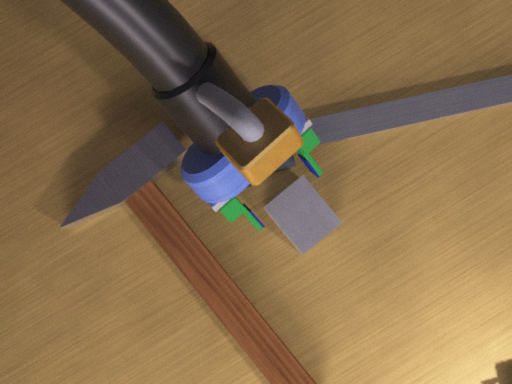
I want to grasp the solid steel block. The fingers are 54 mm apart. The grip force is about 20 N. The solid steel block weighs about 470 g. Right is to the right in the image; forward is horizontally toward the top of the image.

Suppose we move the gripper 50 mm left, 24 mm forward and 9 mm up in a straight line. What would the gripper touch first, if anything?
Nothing
